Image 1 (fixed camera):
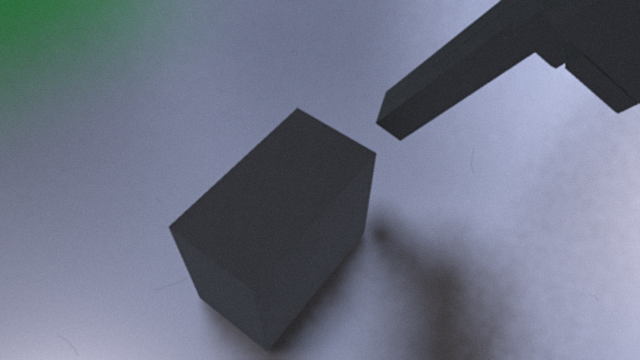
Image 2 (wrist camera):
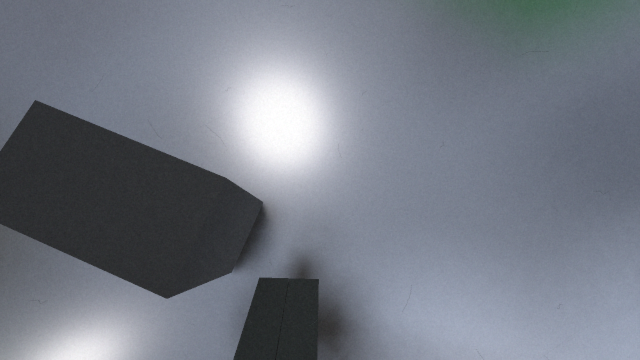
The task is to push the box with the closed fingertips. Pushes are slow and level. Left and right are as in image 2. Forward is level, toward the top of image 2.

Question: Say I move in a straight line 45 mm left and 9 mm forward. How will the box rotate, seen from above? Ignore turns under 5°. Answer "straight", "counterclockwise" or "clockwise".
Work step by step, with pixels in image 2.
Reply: The push goes from [289, 293] to [162, 264].
In image 2, it goes mostly left.
The center of mass is at [153, 203]. Projected to the push's height, it's at [128, 198].
The push's line passes below the center of mass.
Pushing left, below the center of mass, turns it clockwise.
Answer: clockwise

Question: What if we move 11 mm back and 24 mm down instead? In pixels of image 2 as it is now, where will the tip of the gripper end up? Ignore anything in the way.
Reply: [295, 308]
